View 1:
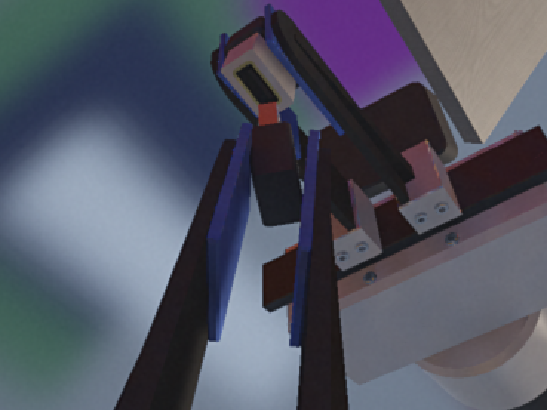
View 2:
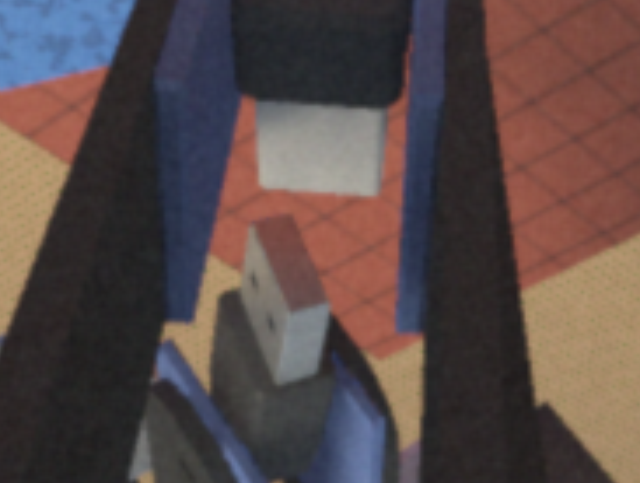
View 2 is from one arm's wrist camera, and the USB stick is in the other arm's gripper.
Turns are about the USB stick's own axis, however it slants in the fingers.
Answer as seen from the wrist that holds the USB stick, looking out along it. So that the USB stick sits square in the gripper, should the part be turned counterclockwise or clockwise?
clockwise
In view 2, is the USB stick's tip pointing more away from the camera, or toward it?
toward
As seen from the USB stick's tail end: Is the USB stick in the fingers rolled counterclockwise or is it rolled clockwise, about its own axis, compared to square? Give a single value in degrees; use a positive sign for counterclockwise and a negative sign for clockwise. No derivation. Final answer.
13
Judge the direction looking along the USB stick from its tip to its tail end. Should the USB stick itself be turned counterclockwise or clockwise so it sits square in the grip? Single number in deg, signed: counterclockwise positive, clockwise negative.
13
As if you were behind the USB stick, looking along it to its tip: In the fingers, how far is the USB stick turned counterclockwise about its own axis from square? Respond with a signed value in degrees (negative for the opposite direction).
13
